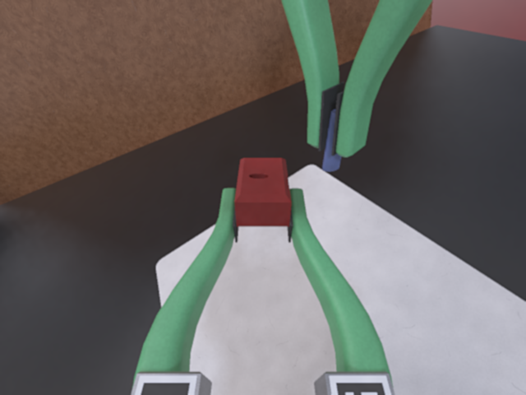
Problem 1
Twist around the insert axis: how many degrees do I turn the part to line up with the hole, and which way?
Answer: 17°, clockwise
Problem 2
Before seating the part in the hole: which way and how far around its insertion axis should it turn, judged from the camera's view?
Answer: clockwise 17°
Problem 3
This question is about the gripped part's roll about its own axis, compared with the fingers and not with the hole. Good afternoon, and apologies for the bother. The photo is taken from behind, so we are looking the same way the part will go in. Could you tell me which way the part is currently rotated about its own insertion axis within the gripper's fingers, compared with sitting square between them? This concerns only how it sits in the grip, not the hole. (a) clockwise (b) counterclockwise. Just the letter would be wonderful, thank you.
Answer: a
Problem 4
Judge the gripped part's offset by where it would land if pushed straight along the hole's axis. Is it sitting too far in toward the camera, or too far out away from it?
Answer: Too far out away from it
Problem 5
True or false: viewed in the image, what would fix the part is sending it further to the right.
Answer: False
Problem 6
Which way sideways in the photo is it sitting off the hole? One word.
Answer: right
